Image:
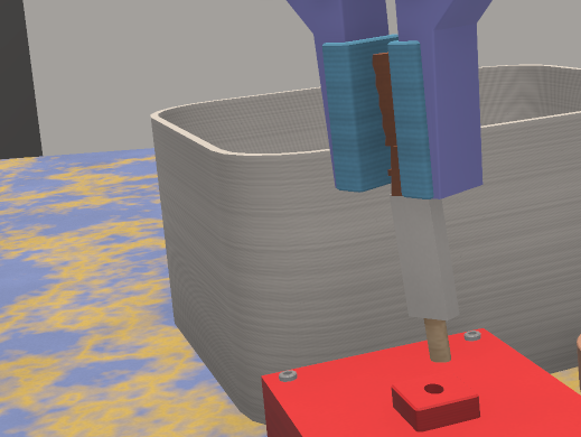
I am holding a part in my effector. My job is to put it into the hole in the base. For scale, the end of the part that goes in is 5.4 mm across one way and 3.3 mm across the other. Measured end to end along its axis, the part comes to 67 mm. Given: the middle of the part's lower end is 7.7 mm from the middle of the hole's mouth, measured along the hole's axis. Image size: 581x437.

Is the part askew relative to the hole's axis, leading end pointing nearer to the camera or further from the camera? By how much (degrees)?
2° nearer
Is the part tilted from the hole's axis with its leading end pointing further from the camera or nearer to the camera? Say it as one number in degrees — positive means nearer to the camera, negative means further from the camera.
2
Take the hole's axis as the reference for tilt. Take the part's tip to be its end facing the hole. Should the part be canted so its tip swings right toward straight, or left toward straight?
Left
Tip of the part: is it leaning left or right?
Right.
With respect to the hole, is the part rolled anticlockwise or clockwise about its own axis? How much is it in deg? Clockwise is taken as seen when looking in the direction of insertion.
27° anticlockwise
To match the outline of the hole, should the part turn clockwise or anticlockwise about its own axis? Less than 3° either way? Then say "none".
clockwise
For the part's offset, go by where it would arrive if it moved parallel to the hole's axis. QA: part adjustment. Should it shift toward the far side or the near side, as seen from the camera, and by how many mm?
Far side, 3 mm
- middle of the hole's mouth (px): (434, 388)
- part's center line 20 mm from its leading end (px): (426, 269)
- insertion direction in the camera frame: [0.08, 0.99, 0.13]
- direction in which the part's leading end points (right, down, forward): [0.15, 0.98, 0.10]
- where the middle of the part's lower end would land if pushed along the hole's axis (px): (443, 394)
